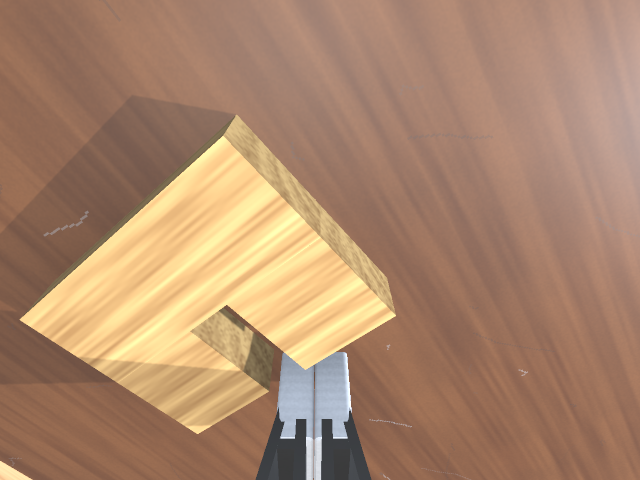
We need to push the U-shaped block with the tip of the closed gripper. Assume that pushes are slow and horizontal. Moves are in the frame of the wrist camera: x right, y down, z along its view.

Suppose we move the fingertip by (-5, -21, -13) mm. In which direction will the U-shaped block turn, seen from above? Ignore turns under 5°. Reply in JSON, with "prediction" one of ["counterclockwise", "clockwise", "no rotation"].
{"prediction": "counterclockwise"}
